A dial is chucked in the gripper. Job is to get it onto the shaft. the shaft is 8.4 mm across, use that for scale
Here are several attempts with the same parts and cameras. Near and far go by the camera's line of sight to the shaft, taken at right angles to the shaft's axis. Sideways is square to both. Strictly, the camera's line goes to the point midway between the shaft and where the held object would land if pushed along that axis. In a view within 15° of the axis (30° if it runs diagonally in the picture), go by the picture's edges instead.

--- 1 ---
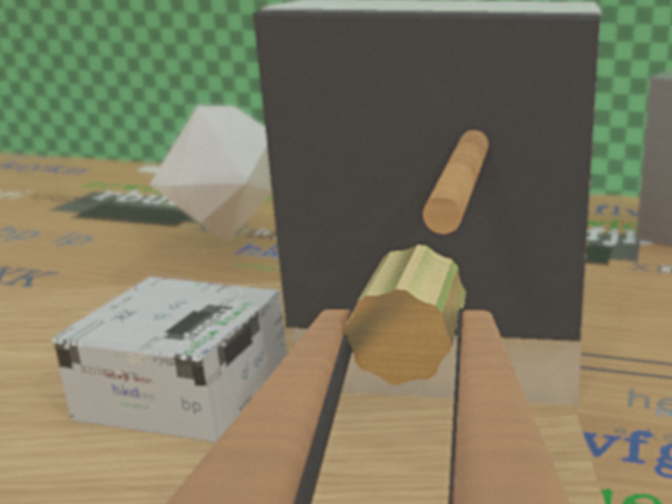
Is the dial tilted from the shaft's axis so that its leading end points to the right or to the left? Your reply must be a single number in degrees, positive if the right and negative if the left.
0

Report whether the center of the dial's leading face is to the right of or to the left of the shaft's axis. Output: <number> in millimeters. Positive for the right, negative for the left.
1.4

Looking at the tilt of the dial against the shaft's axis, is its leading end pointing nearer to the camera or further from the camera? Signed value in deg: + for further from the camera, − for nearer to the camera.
0

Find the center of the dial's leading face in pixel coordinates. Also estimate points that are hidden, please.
(418, 289)

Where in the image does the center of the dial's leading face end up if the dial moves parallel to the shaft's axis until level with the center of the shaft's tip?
(453, 206)

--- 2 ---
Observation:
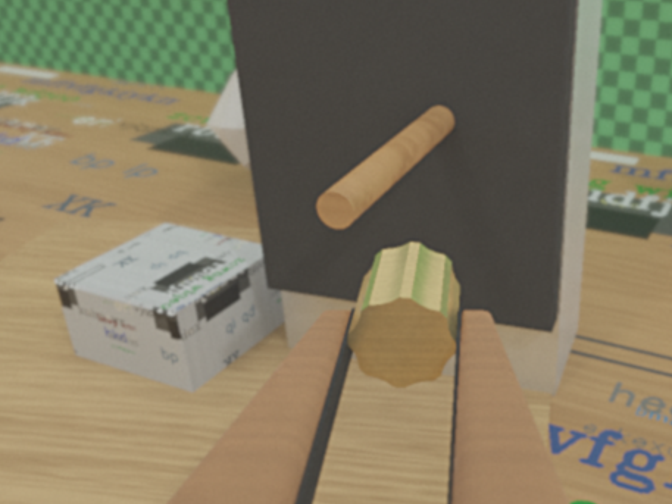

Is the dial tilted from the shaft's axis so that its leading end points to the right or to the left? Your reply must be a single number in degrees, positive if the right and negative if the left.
-12

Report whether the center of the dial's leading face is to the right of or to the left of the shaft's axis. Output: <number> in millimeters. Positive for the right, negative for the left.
19.5

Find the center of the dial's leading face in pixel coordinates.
(412, 284)

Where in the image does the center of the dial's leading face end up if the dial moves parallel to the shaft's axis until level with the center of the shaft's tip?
(467, 212)

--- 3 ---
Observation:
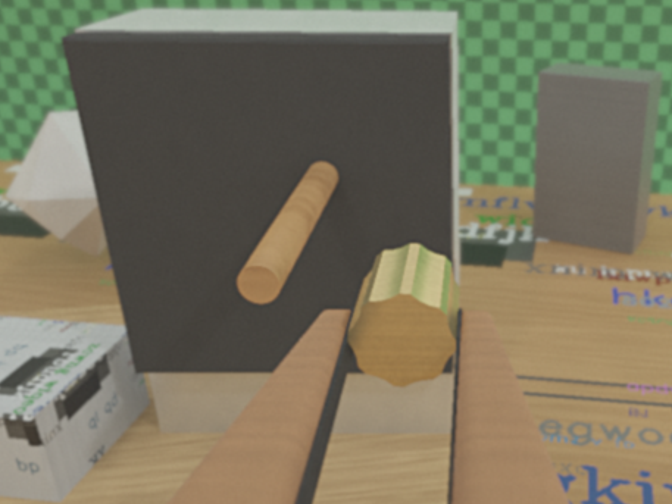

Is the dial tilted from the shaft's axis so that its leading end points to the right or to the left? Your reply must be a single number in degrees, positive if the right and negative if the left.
0

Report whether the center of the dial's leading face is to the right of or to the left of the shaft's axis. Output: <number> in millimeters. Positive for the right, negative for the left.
25.3

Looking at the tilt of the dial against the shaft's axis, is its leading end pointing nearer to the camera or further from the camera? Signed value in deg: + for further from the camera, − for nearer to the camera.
0

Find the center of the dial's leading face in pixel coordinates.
(412, 286)

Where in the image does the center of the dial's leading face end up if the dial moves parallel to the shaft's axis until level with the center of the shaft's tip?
(422, 230)

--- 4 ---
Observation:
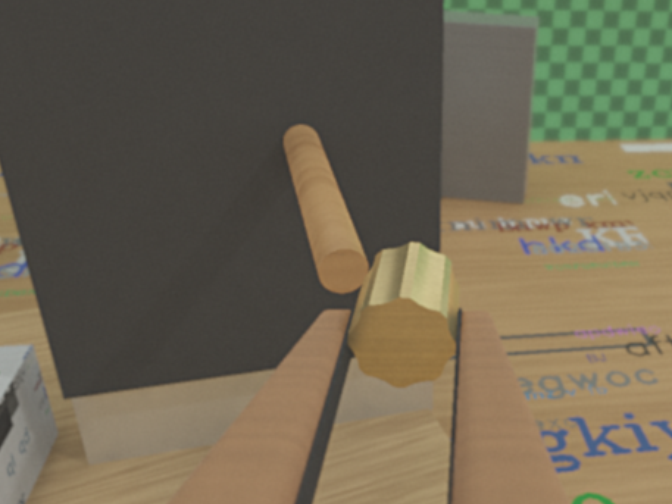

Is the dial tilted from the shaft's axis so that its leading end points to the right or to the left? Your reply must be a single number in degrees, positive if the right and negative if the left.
17

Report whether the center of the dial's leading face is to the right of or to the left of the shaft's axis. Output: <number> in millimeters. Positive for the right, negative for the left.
9.6

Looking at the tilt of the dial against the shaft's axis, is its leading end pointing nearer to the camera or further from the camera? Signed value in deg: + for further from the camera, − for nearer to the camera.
6

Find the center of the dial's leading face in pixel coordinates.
(412, 284)

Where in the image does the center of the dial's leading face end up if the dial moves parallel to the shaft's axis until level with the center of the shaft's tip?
(402, 264)

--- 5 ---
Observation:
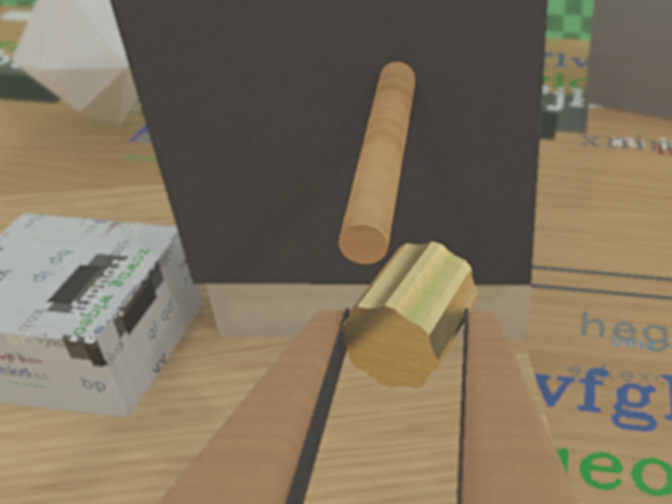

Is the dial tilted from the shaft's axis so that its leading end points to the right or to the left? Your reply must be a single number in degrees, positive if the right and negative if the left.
19

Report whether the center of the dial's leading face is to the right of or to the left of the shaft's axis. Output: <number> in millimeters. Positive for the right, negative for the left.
12.5

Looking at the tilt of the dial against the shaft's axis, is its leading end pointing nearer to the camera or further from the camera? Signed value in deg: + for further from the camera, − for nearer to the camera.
0

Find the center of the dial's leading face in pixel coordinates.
(433, 281)

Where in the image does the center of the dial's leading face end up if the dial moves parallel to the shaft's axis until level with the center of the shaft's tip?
(436, 243)

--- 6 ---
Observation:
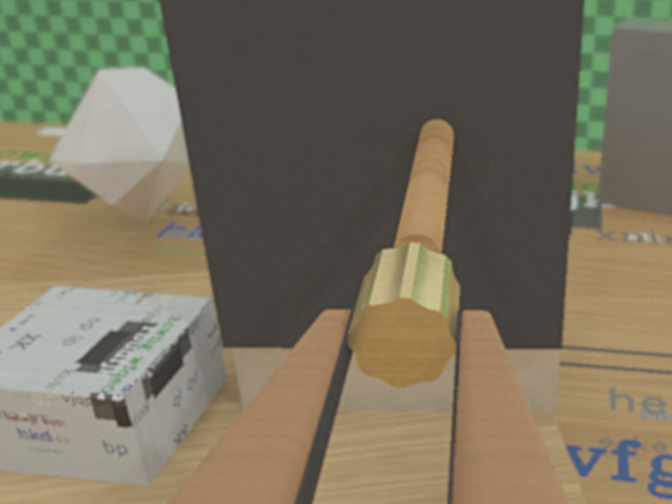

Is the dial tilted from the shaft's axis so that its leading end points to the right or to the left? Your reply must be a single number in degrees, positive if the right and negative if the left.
0

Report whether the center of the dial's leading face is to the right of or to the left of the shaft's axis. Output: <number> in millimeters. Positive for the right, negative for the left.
0.0

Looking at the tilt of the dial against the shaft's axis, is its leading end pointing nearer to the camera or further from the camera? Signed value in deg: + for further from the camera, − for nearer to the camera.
0

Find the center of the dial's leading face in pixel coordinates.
(412, 284)

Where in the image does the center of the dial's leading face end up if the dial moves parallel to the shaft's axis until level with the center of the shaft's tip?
(417, 255)
